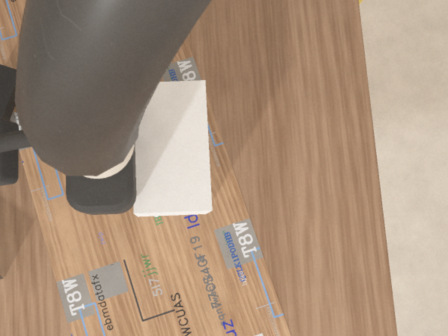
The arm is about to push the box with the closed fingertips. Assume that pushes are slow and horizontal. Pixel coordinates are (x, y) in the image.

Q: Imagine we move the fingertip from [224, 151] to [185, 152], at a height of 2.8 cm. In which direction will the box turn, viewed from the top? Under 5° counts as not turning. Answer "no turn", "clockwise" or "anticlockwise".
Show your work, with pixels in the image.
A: In the image, it goes mostly left.
The center of mass is at [169, 151].
The push's line passes through the center of mass.
Pushing left, through the center of mass, slides it with almost no turn.
Answer: no turn
